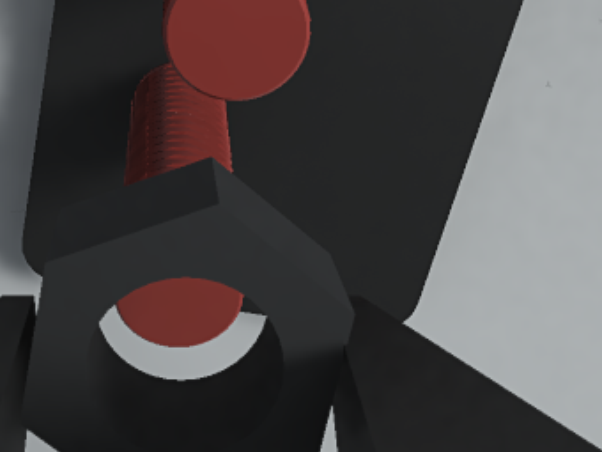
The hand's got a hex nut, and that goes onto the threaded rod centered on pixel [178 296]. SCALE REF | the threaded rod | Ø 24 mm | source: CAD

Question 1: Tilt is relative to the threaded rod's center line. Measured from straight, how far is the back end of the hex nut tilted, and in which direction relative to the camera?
10°, toward the camera

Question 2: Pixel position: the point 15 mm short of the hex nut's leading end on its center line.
[184, 350]

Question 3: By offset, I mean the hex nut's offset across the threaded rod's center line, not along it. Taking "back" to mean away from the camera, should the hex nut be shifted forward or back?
back

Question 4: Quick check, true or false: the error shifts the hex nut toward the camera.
True

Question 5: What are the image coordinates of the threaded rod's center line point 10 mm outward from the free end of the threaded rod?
[178, 330]

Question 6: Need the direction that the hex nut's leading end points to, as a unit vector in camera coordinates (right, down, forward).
[-0.02, -0.29, 0.96]

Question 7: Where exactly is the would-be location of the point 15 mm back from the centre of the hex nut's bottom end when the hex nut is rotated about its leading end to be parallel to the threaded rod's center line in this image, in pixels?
[182, 367]

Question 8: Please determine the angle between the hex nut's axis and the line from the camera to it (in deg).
24

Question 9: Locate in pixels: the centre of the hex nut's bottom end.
[181, 302]

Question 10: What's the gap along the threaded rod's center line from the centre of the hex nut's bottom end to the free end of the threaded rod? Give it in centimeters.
2.96 cm

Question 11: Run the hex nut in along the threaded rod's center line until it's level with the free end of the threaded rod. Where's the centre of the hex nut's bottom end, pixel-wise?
[181, 203]

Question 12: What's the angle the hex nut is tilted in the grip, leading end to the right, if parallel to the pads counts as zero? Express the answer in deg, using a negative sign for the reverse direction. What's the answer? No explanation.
-1
